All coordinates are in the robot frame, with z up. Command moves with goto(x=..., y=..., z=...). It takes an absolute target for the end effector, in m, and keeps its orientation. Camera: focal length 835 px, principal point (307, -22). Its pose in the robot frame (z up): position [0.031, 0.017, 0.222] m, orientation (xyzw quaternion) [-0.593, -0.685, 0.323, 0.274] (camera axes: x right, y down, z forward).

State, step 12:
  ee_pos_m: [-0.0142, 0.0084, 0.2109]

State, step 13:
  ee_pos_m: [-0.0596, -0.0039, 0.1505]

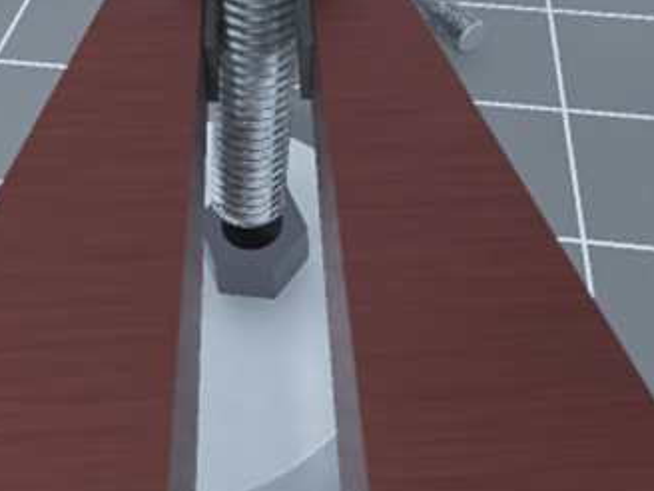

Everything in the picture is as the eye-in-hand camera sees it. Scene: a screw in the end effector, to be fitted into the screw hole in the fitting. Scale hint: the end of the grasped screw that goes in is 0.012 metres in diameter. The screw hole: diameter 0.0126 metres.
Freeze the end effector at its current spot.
goto(x=-0.0596, y=-0.0039, z=0.1505)
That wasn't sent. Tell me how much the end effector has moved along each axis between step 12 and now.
[-0.0454, -0.0123, -0.0604]
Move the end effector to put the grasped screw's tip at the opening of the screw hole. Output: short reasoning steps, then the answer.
Now at [-0.0596, -0.0039, 0.1505]
Move by [-0.0184, -0.0049, -0.0347]
x: -0.0596 - 0.0184 = -0.0780
y: -0.0039 - 0.0049 = -0.0088
z: 0.1505 - 0.0347 = 0.1158
=> goto(x=-0.0780, y=-0.0088, z=0.1158)
